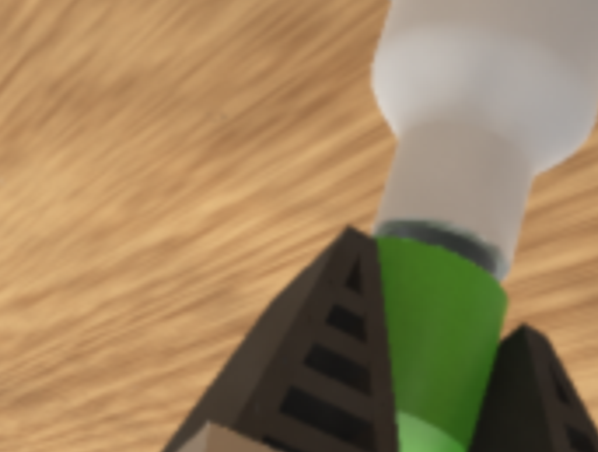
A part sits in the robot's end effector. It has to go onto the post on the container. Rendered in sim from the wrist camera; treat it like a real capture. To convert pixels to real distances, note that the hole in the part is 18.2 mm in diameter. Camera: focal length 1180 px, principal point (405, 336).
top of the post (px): (438, 256)
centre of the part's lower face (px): (422, 279)
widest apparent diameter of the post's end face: 143 px
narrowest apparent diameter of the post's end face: 64 px
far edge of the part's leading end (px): (414, 311)
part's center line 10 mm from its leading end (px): (397, 358)
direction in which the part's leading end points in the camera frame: [0.28, -0.90, 0.34]
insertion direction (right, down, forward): [0.25, -0.89, 0.38]
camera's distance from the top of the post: 14.1 cm
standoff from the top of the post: 4.8 mm
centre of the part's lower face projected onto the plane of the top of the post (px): (432, 244)
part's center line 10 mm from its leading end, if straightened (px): (400, 357)

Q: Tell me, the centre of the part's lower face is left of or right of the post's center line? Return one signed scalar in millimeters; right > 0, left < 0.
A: -1.2

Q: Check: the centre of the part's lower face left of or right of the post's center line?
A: left

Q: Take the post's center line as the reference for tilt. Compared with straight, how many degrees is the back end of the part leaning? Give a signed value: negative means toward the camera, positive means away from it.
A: +2°

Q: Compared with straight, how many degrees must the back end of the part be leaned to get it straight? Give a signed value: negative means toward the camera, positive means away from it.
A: -2°

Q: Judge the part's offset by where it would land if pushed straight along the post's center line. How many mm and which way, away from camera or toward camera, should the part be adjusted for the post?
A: 2.8 mm away from the camera.

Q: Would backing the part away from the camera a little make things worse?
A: No
